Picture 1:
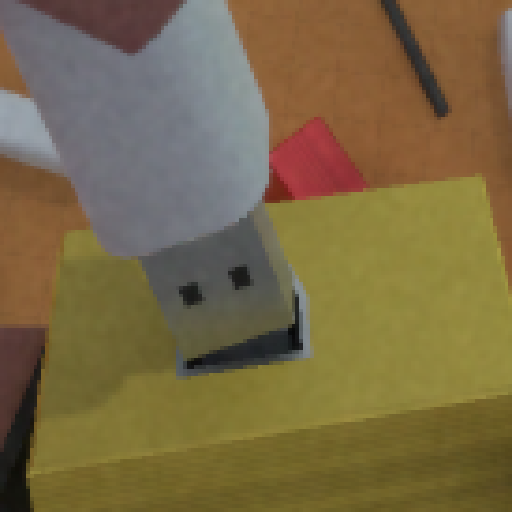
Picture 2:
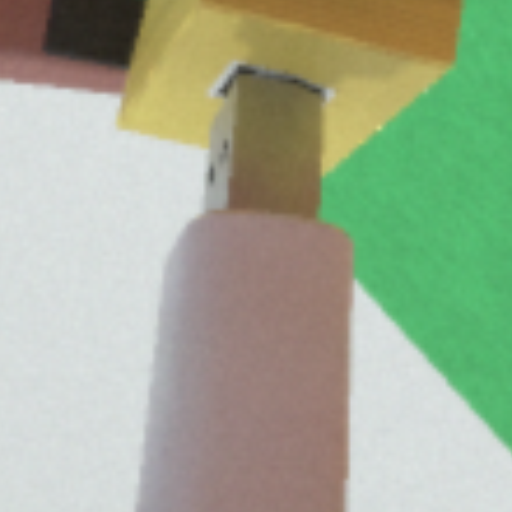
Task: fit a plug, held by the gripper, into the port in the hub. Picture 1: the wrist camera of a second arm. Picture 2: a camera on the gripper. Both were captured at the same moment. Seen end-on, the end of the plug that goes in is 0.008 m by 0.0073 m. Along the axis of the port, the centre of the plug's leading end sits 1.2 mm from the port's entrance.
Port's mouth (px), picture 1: [243, 314]
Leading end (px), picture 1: [241, 302]
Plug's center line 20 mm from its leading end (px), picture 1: [151, 88]
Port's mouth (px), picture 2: [272, 90]
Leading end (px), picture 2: [269, 104]
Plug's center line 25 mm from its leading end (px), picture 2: [245, 432]
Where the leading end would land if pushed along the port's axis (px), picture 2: [272, 90]
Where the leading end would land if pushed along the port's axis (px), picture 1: [241, 314]

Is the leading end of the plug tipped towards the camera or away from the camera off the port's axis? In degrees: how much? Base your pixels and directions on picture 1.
Towards, 5°

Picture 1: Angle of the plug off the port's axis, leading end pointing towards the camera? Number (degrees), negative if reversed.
5

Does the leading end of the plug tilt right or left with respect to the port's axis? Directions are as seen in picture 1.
Right

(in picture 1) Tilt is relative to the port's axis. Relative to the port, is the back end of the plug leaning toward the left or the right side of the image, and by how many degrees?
Toward the left side, 14 degrees

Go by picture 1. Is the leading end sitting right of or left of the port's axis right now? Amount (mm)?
Left, 0.1 mm

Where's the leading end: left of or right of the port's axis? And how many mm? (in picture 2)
0.0 mm
